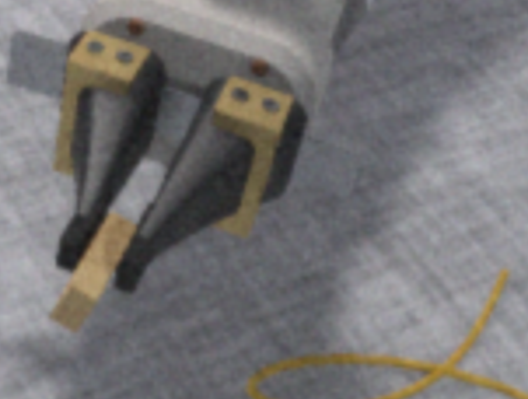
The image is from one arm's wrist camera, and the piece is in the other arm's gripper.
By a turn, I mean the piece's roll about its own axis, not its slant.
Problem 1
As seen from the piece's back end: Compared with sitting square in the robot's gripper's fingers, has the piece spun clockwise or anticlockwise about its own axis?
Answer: Anticlockwise
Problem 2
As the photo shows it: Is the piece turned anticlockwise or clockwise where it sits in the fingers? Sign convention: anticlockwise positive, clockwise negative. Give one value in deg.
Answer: -16.1
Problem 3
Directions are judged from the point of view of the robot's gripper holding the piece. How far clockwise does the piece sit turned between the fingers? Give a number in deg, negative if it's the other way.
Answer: -16.1
